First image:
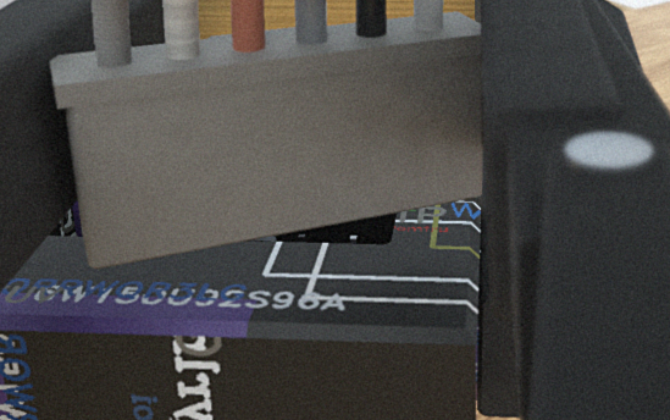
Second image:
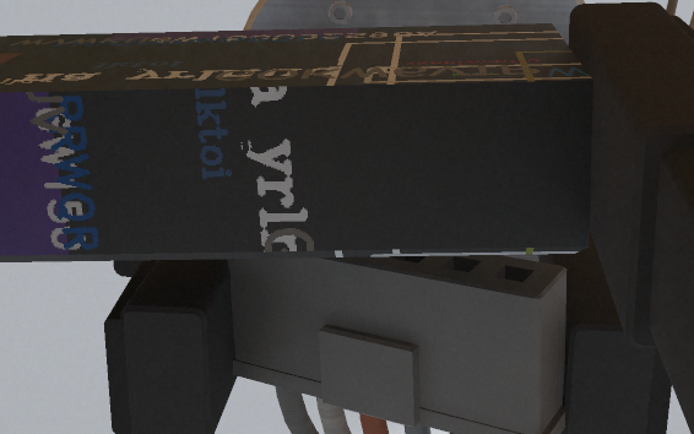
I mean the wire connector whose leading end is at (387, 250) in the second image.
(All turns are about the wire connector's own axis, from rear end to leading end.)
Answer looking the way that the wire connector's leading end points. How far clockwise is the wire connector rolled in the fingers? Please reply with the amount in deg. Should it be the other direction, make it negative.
-25

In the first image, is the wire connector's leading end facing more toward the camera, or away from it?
Away

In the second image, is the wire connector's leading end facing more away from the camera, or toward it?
Toward

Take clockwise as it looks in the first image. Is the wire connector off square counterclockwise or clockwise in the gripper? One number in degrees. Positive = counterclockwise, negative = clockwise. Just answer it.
25

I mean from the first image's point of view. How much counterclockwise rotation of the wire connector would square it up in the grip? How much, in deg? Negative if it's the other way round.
-25

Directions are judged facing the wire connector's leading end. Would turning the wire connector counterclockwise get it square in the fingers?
Yes
